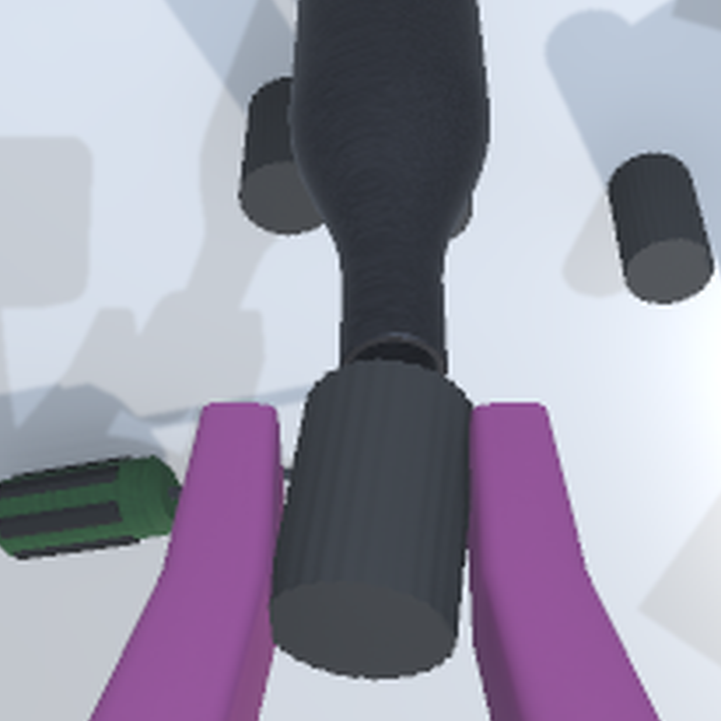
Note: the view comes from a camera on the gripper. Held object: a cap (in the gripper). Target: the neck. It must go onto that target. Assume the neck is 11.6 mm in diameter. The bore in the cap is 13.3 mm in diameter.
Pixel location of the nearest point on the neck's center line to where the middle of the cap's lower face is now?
[394, 435]
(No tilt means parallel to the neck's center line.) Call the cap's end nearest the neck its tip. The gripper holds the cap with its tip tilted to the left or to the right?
The tip is tilted to the right.
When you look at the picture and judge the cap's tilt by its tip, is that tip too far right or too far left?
The tip is too far right.
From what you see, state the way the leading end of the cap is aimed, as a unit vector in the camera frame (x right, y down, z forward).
[0.12, -0.64, 0.76]
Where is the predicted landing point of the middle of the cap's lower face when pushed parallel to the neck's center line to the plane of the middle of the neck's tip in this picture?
[390, 353]
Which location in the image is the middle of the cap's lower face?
[390, 417]
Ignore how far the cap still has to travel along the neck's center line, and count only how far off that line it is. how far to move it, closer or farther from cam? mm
farther, 3 mm
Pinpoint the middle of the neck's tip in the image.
[393, 371]
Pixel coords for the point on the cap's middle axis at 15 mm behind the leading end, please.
[372, 539]
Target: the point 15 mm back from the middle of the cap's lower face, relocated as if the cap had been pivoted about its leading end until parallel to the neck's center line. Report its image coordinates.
[392, 540]
